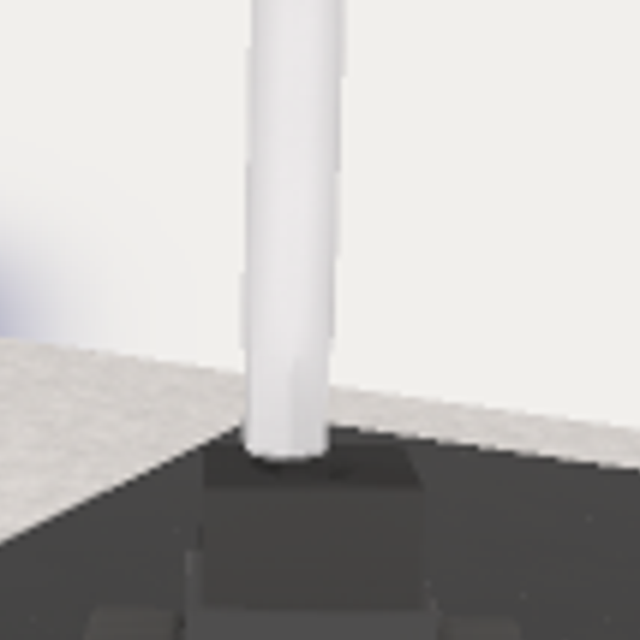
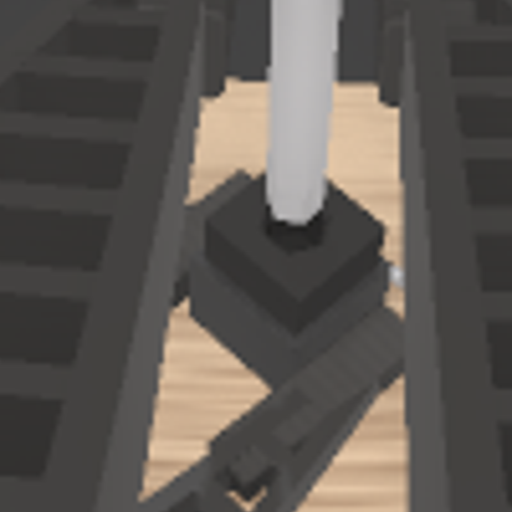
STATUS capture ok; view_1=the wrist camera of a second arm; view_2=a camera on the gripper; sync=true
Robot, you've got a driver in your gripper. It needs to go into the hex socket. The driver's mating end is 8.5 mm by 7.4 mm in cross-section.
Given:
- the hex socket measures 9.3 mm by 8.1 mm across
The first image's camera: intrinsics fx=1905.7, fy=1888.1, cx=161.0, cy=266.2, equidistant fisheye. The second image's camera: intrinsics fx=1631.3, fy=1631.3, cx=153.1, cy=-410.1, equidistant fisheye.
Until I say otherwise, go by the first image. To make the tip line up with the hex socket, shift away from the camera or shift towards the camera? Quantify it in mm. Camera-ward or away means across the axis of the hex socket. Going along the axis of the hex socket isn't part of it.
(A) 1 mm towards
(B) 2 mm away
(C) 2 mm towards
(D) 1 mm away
C
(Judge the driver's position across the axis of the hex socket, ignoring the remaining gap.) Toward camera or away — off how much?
2 mm away from the camera.
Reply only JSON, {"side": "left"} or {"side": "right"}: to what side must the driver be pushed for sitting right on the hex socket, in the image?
{"side": "right"}
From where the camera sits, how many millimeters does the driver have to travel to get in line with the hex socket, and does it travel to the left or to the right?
2 mm, to the right
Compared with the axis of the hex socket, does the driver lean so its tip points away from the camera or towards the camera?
Away
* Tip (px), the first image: (283, 450)
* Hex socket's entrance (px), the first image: (308, 466)
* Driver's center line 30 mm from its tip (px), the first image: (293, 135)
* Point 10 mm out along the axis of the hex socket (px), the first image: (311, 361)
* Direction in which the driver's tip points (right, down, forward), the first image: [-0.02, 0.98, 0.17]
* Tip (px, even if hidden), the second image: (294, 202)
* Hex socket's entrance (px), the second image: (295, 223)
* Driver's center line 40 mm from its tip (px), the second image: (303, 49)
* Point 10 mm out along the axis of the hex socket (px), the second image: (299, 187)
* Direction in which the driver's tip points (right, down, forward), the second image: [0.04, 0.78, 0.62]
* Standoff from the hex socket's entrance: 1 mm
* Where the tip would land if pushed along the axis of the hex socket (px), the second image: (294, 206)
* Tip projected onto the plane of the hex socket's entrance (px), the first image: (283, 461)
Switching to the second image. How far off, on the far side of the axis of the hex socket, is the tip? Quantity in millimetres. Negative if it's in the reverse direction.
3
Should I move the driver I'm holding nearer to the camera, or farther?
I should move it nearer.
